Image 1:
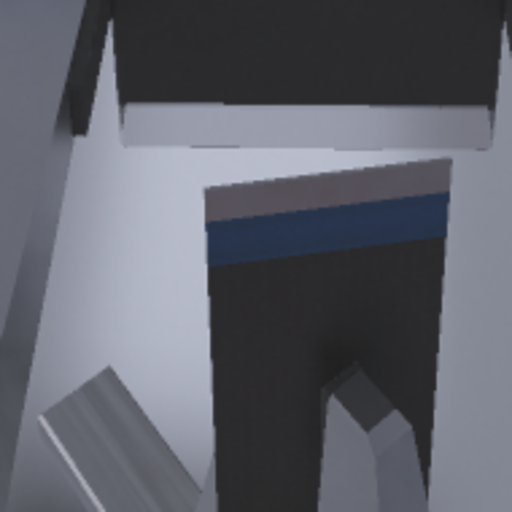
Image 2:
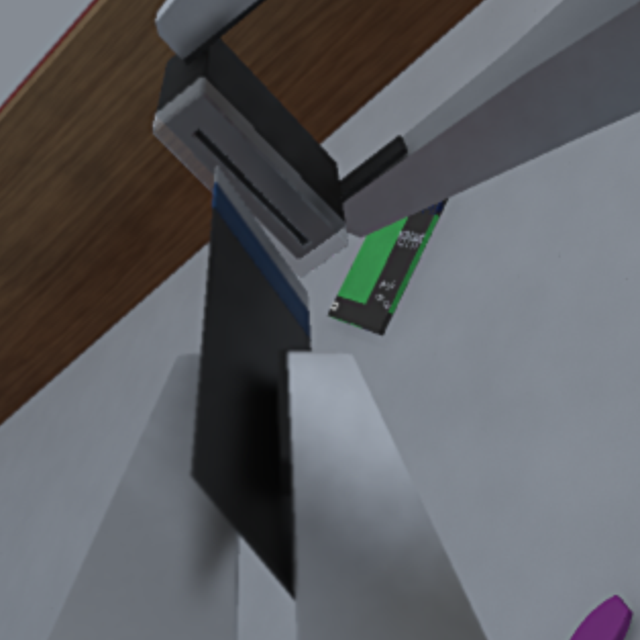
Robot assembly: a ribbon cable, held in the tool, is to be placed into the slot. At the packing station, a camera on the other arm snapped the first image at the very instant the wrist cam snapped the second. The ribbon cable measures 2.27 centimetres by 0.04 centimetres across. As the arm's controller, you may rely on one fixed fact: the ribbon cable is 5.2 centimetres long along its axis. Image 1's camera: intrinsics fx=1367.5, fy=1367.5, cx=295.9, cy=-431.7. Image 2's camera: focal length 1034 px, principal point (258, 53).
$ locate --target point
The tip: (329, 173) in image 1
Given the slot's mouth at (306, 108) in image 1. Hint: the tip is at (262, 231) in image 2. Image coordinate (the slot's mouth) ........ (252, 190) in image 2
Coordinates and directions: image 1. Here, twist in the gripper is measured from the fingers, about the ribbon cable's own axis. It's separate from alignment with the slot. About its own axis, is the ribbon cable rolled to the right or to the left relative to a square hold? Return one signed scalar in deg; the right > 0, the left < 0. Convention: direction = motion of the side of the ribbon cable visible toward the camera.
-31

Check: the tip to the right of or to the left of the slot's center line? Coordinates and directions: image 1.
Right

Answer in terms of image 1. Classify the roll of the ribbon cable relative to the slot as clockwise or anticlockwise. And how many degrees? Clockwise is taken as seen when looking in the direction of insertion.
Clockwise, 9°
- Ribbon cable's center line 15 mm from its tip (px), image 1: (327, 285)
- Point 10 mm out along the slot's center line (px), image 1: (306, 188)
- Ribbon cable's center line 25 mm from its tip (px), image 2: (263, 355)
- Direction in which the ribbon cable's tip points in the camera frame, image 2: [0.00, -0.38, 0.92]
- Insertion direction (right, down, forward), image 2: [0.00, -0.38, 0.92]
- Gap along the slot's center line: 8.1 mm
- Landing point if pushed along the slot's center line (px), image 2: (262, 199)
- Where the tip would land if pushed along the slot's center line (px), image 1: (330, 108)
